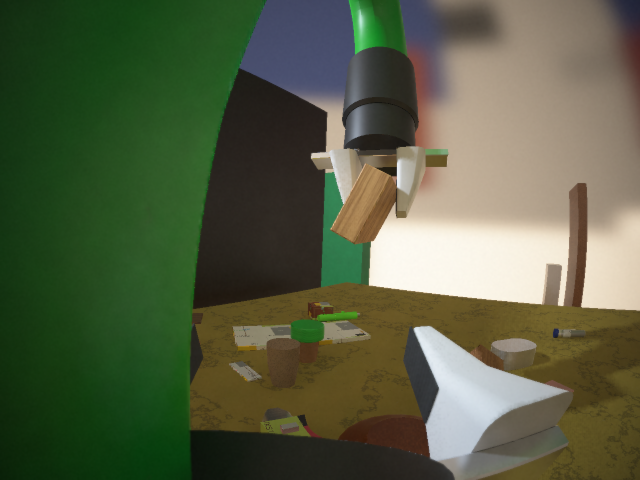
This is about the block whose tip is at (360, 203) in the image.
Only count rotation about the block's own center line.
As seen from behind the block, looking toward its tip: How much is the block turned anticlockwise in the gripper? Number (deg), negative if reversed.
+28
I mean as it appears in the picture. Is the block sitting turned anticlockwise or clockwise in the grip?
clockwise
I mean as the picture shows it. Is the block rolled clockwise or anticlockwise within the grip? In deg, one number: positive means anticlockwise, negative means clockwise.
-28
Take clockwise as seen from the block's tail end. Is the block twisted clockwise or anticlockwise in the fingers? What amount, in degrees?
anticlockwise, 28°
